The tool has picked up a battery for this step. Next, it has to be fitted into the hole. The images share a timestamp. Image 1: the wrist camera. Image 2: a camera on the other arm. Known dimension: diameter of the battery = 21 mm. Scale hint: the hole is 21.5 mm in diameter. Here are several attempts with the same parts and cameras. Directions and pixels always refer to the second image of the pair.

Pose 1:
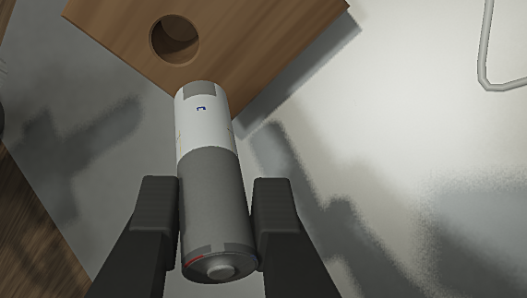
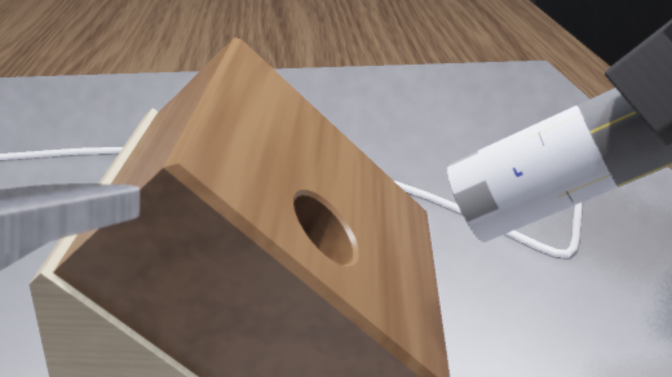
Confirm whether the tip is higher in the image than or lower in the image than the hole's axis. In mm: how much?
17 mm lower

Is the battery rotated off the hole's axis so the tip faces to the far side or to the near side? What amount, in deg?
2° to the near side

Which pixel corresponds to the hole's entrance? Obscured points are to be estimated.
(326, 226)

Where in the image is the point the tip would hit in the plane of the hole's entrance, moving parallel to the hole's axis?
(375, 272)

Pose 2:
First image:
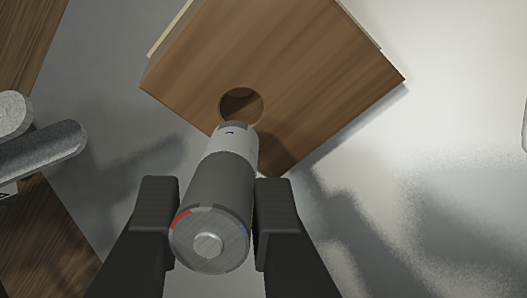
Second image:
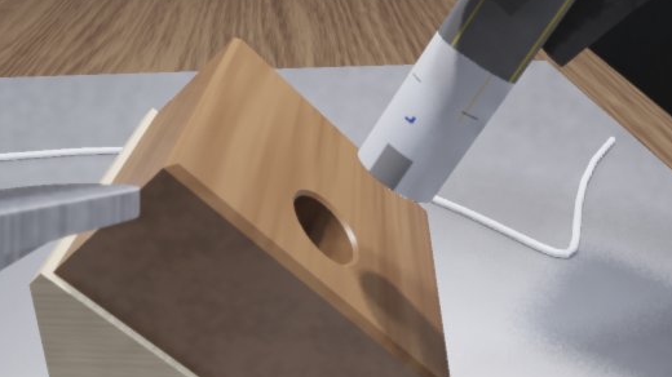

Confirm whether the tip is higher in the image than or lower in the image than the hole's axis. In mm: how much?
1 mm lower

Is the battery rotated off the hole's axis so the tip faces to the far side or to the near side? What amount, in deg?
1° to the far side

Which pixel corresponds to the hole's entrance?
(326, 226)

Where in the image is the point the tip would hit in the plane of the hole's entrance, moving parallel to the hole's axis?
(322, 234)

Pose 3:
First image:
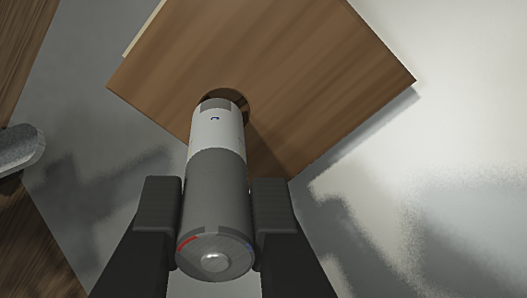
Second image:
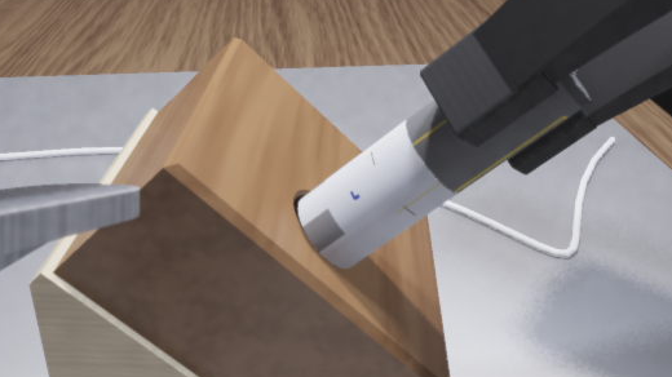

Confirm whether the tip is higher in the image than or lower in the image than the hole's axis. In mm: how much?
1 mm lower

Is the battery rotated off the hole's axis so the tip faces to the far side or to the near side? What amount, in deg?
0°

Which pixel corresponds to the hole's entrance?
(326, 226)

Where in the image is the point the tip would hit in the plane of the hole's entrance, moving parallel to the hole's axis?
(324, 234)

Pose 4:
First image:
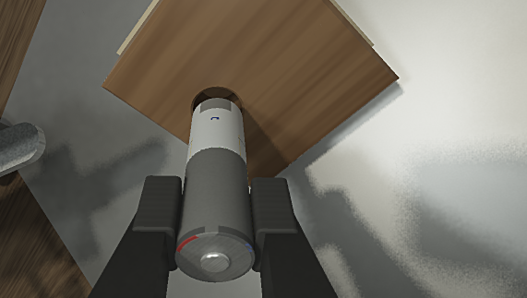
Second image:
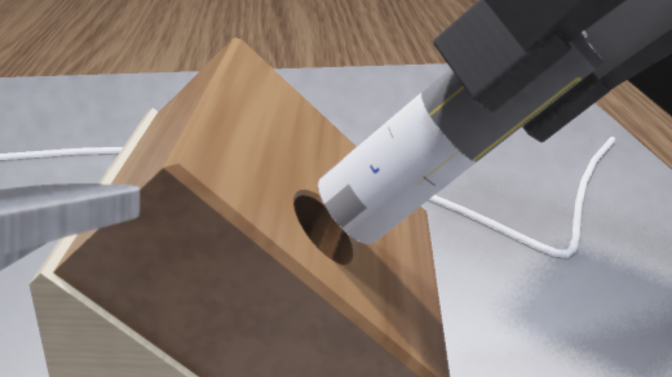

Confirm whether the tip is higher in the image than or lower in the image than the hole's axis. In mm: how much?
0 mm

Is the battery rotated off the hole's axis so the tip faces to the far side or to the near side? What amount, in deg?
0°

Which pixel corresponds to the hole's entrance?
(326, 226)

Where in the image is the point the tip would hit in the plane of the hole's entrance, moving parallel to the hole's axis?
(326, 226)

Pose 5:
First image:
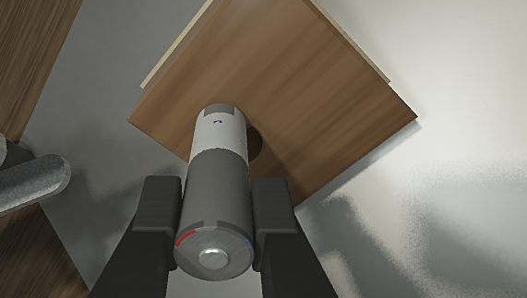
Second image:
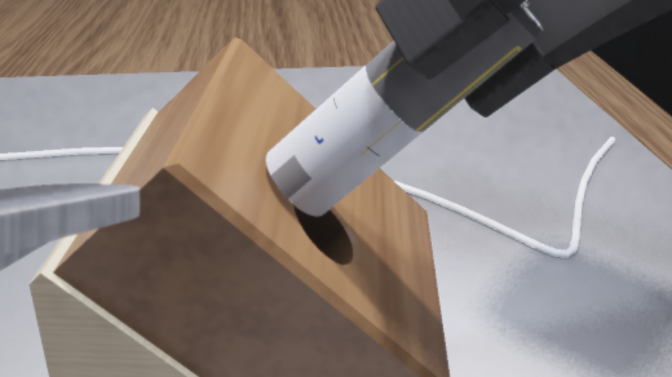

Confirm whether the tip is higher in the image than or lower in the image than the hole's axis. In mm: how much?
14 mm higher

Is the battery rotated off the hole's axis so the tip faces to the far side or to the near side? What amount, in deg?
0°

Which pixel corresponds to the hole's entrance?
(326, 226)

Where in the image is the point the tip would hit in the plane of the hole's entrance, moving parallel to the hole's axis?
(290, 187)

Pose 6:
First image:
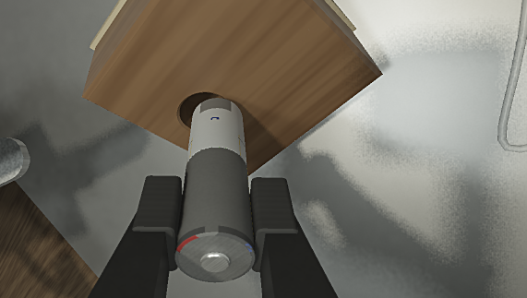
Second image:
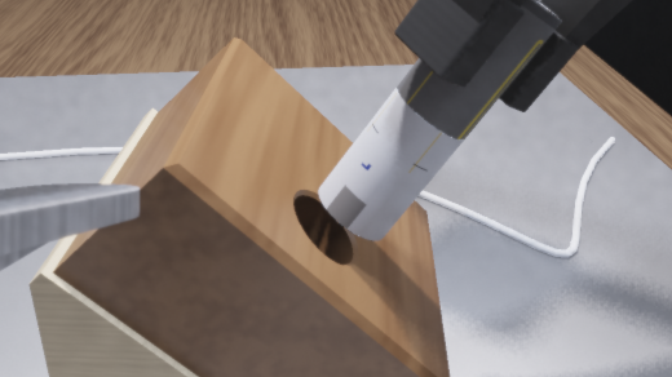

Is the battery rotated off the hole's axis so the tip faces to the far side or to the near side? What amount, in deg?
1° to the far side

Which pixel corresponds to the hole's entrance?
(326, 226)

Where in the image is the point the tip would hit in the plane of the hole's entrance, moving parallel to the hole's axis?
(336, 225)
